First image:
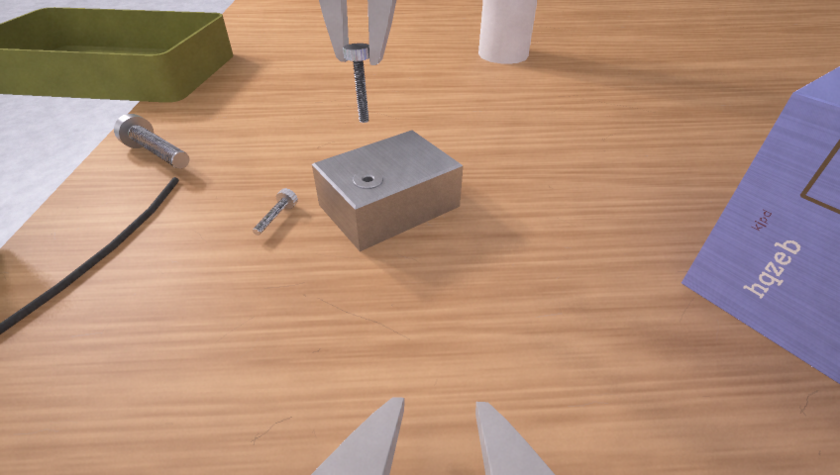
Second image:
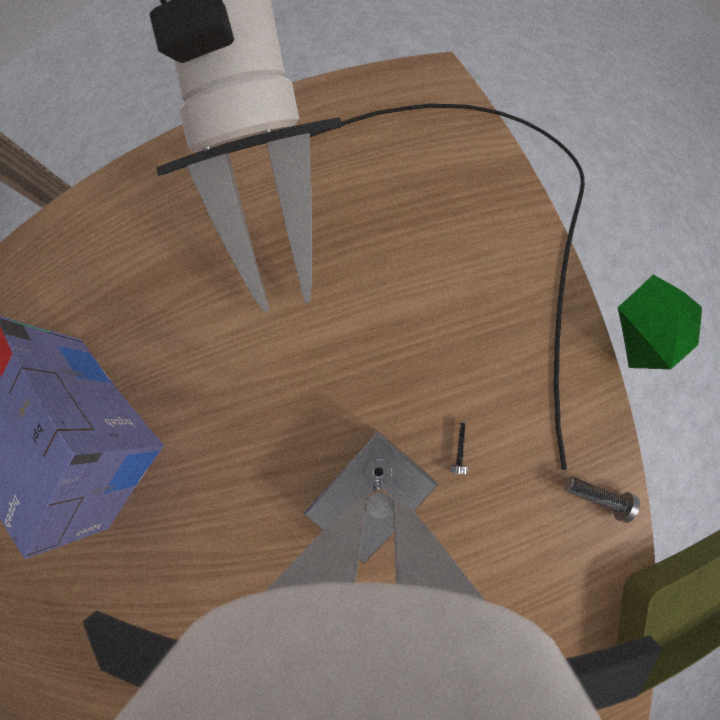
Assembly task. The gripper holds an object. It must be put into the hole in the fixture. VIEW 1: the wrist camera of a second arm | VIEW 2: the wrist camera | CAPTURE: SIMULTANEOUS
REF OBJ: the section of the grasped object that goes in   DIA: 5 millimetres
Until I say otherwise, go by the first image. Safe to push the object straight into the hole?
Not yet. Tilt the object's rear end 5° towards the camera, pivoting on its tip. Move the object 0.8 mm towards the camera. Then slide it straight in.
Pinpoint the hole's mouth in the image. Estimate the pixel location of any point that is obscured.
(368, 178)
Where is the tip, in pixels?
(364, 121)
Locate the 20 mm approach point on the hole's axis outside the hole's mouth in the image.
(365, 144)
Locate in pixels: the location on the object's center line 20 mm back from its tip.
(359, 78)
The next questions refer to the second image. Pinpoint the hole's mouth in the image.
(378, 472)
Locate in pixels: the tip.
(377, 484)
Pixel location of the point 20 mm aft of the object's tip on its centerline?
(378, 495)
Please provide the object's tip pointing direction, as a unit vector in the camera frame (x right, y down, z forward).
[0.01, 0.04, 1.00]
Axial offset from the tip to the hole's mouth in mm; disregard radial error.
32.4 mm
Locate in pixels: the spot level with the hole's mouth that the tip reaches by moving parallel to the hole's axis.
(378, 473)
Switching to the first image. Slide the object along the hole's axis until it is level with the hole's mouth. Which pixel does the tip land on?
(368, 177)
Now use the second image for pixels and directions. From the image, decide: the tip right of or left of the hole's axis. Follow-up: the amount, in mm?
0.2 mm left
